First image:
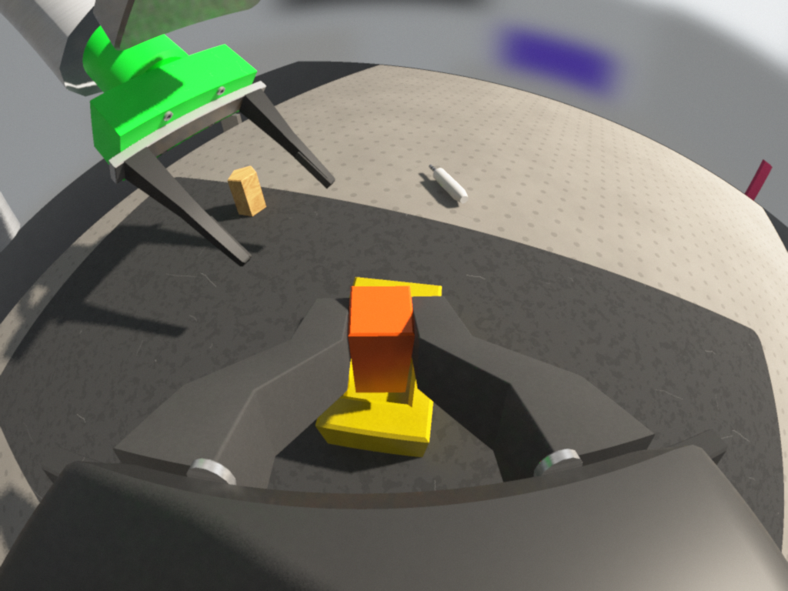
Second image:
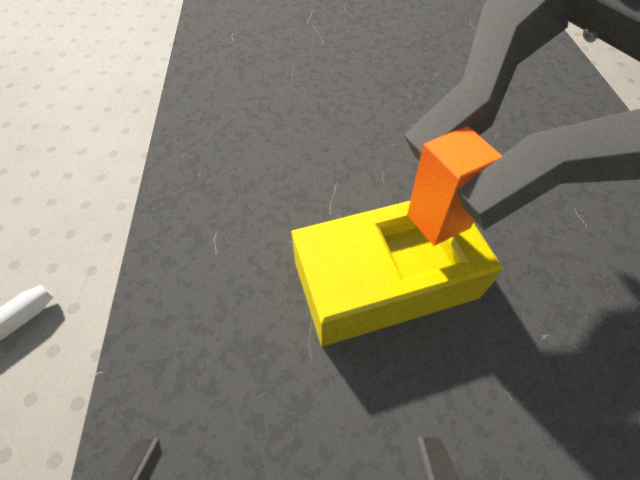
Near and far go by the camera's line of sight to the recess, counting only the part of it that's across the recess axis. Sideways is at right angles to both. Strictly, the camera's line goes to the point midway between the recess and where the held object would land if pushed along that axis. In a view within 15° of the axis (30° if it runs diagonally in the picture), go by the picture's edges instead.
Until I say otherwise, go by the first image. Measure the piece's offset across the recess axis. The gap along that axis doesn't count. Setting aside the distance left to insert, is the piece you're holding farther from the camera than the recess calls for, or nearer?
Nearer
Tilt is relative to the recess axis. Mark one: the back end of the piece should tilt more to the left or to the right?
left
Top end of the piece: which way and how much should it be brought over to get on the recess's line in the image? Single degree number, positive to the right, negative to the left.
-2°
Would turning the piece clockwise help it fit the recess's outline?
Yes.
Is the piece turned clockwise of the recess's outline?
No.
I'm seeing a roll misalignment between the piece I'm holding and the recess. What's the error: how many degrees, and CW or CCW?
10° CCW
